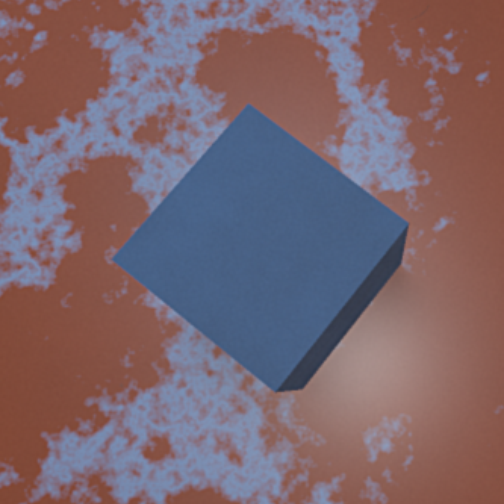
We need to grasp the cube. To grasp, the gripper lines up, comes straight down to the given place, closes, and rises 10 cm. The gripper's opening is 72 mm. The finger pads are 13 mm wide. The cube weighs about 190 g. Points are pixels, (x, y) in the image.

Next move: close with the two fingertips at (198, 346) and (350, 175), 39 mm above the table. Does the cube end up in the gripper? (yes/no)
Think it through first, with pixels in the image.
Way in: clear.
The fingers overlap it by 21 mm from their tips.
Width at the pads: 59 mm
Once gripped, the pads press on it head-on.
Weight: about 190 g
Center of mass: (278, 261), 1 mm horizontally from the middle of where it's gripped
The pads can hold that.
Answer: yes
